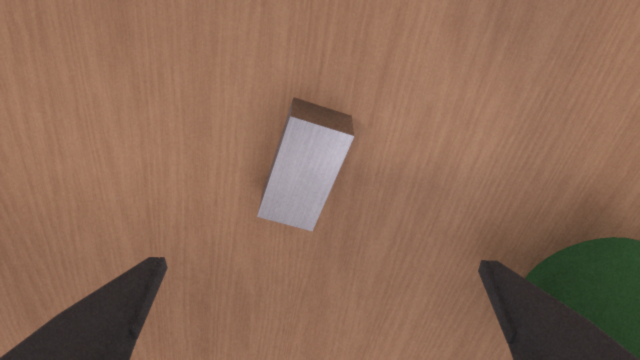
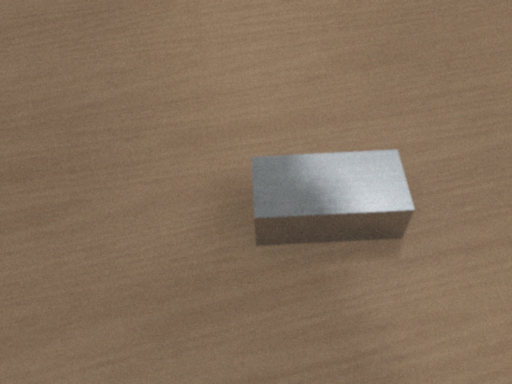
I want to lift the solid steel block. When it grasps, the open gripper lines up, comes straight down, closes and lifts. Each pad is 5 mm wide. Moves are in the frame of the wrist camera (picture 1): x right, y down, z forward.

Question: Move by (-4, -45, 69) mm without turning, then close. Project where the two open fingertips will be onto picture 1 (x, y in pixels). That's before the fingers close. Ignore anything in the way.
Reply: (213, 137) and (414, 138)

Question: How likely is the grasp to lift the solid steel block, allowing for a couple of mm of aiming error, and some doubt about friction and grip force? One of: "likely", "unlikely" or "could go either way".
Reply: likely

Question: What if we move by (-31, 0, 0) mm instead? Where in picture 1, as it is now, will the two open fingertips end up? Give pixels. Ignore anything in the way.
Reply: (63, 261) and (375, 264)

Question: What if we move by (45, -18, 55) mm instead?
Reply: (317, 196) and (535, 197)

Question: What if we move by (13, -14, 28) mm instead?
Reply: (229, 208) and (485, 210)

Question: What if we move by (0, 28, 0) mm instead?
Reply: (166, 355) and (478, 359)

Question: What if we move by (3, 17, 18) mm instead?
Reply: (194, 299) and (466, 302)

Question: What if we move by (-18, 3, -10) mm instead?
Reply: (89, 280) and (428, 284)

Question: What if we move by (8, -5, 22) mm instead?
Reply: (211, 236) and (477, 238)

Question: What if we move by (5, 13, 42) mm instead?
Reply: (218, 274) and (451, 276)
